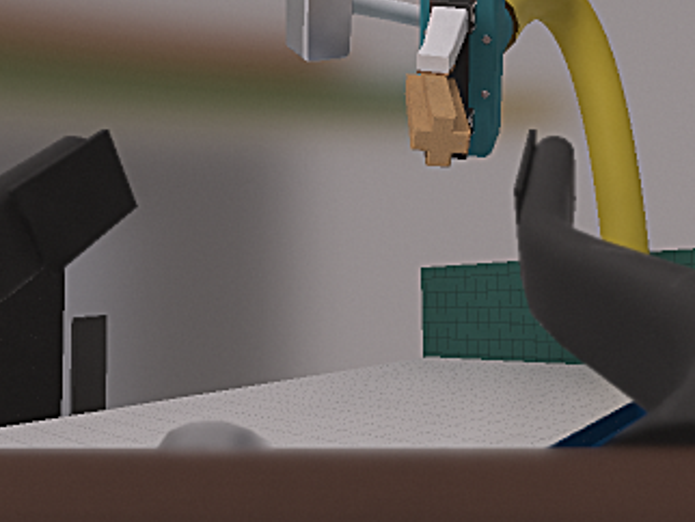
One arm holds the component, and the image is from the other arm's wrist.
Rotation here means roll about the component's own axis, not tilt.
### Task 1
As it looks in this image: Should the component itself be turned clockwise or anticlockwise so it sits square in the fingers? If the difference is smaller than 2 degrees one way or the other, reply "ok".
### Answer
anticlockwise
